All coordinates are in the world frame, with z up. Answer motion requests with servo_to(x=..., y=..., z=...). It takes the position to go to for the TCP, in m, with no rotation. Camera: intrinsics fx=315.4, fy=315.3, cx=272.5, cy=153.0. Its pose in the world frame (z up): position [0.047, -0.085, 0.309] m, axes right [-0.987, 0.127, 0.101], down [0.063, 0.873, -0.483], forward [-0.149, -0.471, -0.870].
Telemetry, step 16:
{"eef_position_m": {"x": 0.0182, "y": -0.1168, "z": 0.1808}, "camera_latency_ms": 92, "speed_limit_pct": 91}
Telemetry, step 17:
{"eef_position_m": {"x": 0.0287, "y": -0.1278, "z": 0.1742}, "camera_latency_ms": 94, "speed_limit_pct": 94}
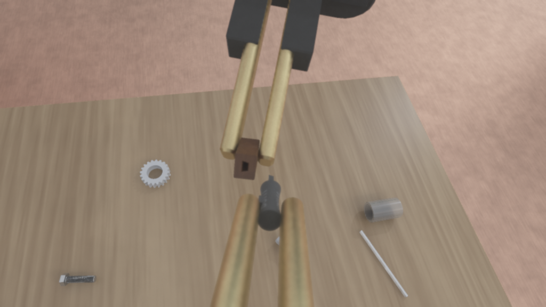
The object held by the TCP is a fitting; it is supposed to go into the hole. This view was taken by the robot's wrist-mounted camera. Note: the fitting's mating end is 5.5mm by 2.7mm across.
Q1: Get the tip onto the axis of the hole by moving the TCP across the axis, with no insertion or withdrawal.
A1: servo_to(x=0.0422, y=-0.1332, z=0.1770)
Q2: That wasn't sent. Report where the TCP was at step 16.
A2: {"x": 0.0182, "y": -0.1168, "z": 0.1808}
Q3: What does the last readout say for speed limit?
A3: 94%
